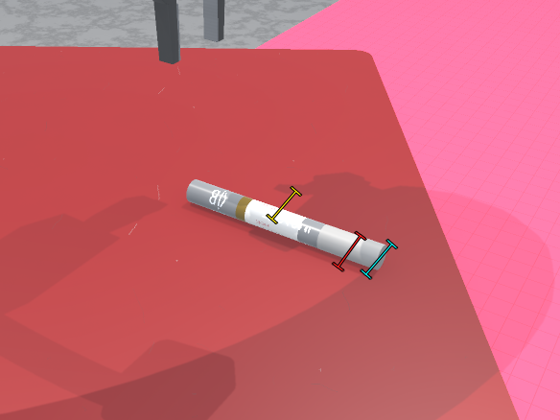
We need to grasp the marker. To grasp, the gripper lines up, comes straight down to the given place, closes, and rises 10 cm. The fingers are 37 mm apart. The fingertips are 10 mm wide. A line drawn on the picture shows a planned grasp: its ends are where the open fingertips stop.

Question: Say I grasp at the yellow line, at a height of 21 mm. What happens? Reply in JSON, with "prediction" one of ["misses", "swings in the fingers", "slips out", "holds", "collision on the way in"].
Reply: {"prediction": "misses"}
